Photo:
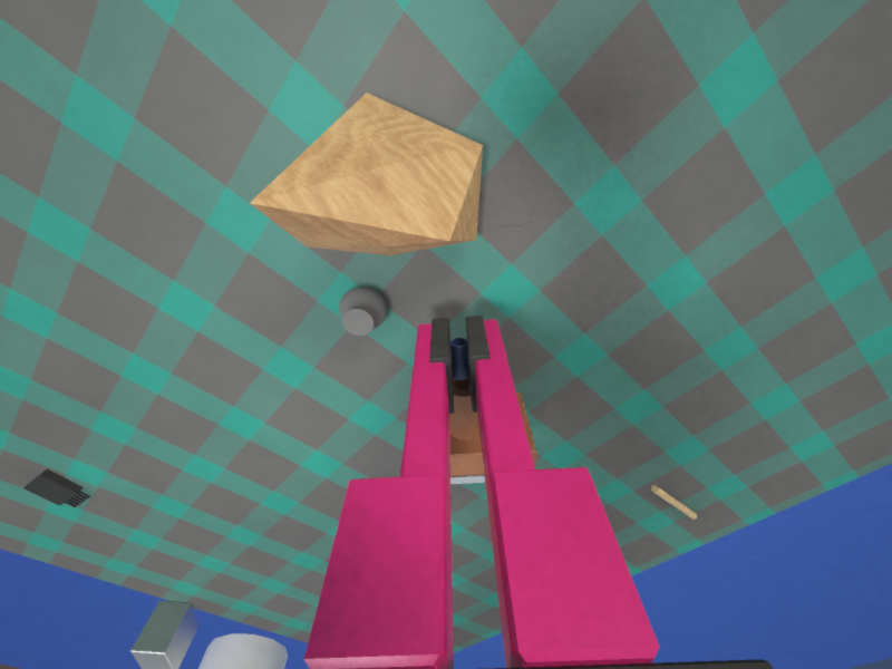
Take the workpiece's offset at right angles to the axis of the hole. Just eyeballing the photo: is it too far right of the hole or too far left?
It's too far left.
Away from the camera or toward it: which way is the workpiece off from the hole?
toward
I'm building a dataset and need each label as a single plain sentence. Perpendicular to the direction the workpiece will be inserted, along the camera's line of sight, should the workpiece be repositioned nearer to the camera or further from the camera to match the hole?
It should be repositioned further from the camera.
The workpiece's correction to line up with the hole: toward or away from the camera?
Away
